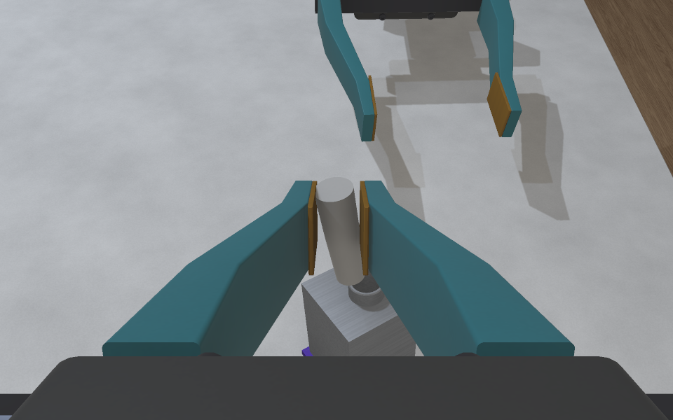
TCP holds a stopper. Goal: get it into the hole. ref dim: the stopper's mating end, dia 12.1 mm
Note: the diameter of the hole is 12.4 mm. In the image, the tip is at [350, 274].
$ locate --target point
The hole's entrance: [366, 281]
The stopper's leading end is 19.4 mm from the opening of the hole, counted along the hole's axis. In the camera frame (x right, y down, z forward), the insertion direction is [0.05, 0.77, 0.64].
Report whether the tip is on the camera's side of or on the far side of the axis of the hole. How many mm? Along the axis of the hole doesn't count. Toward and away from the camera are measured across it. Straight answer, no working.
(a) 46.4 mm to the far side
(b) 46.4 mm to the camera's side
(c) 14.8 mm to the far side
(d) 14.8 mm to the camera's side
d

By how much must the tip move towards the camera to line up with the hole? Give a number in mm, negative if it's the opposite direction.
-14.8

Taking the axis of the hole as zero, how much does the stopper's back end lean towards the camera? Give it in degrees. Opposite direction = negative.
0

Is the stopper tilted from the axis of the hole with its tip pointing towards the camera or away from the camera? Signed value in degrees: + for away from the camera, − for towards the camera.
0

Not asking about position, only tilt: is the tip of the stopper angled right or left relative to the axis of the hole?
Right

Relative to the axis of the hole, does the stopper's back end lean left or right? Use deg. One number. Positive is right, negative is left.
-6
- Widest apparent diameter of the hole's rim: 31 px
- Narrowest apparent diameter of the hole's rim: 23 px
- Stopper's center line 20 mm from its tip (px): [342, 233]
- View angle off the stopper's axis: 44°
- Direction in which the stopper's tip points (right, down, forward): [0.15, 0.76, 0.63]
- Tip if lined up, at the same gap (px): [365, 245]
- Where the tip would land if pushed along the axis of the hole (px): [352, 310]
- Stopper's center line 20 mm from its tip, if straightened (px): [348, 233]
